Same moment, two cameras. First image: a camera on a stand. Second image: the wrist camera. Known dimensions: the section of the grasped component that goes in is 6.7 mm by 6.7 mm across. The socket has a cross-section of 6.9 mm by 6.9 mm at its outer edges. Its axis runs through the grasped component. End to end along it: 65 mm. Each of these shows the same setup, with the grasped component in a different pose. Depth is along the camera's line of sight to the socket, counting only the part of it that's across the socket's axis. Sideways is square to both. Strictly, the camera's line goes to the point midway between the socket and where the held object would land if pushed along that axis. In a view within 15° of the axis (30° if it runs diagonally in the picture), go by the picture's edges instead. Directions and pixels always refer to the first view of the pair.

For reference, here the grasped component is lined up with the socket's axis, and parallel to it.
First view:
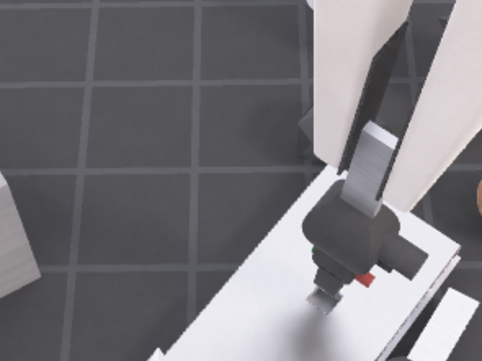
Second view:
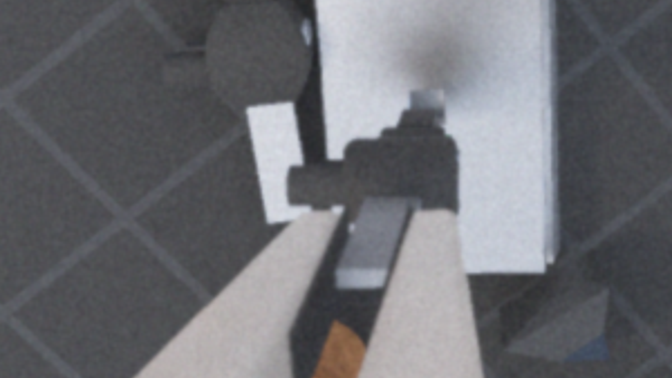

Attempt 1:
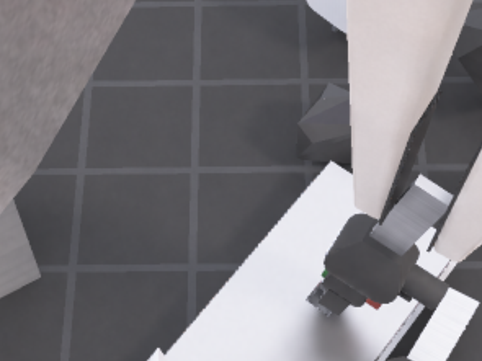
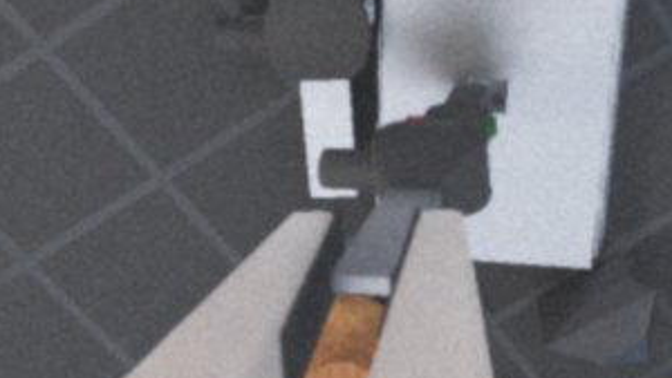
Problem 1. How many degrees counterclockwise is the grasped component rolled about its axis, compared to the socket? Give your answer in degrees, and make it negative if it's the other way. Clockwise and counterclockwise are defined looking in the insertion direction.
7

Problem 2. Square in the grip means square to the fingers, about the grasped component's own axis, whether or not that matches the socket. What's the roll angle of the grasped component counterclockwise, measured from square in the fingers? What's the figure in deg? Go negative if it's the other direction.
2

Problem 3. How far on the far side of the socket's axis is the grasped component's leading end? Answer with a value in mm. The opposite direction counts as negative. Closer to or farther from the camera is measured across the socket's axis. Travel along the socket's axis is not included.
-0.6
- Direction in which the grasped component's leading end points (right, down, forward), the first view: [-0.23, 0.32, 0.92]

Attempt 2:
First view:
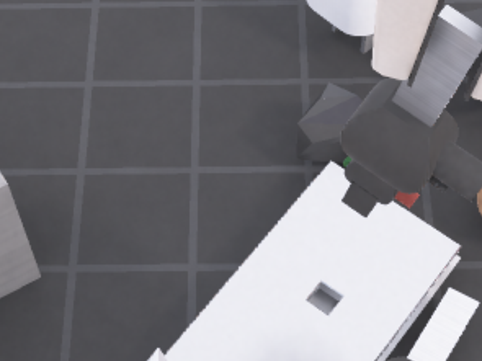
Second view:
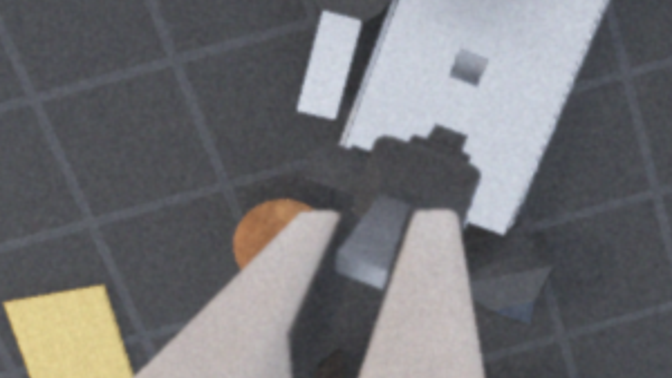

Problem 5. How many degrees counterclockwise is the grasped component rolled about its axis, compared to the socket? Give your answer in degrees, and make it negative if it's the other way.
2

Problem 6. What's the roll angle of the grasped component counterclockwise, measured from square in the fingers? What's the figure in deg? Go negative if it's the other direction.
-20

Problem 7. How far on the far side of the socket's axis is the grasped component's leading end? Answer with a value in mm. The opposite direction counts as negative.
0.0
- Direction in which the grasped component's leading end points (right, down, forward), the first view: [-0.14, 0.31, 0.94]
